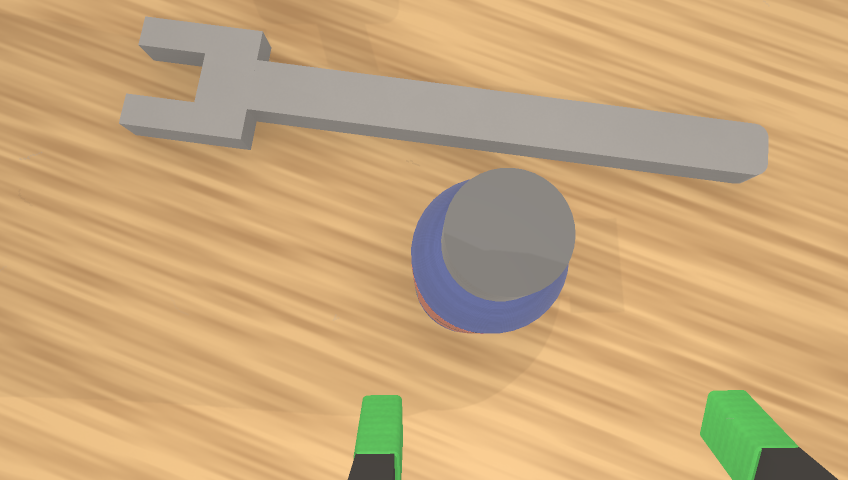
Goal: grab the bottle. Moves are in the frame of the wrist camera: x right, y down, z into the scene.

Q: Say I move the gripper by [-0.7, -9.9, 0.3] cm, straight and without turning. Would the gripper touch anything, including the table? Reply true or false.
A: false

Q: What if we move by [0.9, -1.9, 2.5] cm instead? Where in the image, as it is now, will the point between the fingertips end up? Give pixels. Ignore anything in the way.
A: [562, 324]

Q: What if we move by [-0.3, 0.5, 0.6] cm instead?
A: [536, 425]

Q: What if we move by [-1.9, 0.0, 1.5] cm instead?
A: [469, 397]

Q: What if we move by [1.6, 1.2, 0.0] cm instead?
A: [619, 466]

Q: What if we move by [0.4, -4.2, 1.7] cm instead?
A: [552, 244]
